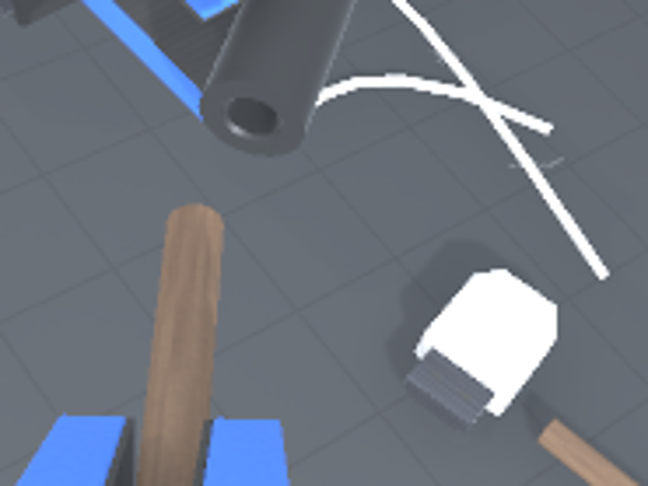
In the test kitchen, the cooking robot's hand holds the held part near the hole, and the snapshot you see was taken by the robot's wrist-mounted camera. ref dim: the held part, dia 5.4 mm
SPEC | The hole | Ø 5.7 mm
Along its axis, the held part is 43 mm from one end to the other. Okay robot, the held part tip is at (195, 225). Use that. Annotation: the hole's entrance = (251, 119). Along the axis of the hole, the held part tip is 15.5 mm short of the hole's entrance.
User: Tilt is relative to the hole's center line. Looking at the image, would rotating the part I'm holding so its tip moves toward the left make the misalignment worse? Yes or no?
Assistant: Yes

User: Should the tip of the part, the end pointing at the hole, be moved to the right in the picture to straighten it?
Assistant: Yes

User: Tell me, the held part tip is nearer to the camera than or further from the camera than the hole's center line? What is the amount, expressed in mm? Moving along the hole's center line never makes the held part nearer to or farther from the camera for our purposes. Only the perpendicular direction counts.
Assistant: nearer, 1 mm

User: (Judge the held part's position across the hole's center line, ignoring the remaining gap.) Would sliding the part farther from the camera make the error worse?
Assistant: No

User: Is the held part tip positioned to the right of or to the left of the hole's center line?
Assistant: left

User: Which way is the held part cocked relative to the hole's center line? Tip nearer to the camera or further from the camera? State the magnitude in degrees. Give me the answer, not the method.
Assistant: further, 15 degrees

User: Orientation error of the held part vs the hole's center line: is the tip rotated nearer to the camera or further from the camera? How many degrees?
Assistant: further, 15 degrees

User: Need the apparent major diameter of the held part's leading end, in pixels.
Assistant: 57 px

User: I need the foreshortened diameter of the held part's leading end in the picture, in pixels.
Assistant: 42 px

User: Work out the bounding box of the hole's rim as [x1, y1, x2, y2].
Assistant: [225, 100, 277, 138]

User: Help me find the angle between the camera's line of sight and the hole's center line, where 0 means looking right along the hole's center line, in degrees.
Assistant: 52 degrees

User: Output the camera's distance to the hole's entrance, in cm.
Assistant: 15.6 cm

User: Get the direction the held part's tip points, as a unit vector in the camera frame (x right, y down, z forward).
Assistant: [0.01, -0.60, 0.80]

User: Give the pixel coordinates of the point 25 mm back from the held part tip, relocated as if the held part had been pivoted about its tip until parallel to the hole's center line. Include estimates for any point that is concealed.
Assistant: (98, 455)

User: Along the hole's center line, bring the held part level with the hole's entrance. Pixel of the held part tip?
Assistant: (244, 107)
